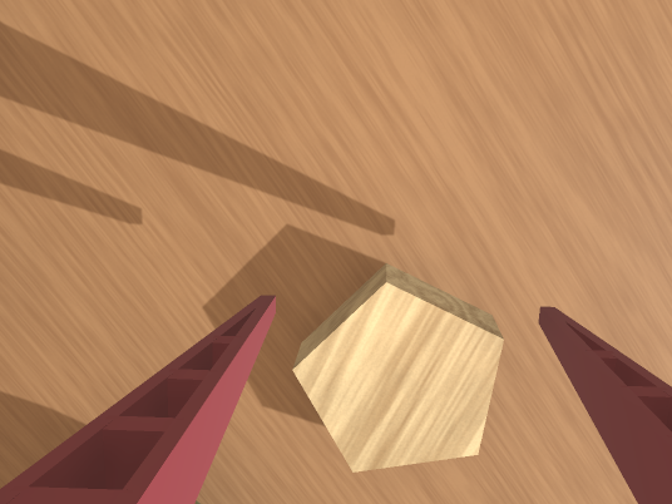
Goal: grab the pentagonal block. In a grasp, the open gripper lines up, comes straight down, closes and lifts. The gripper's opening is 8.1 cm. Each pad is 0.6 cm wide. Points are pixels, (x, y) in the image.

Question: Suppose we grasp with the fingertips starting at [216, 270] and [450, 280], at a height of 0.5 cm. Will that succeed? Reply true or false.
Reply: false
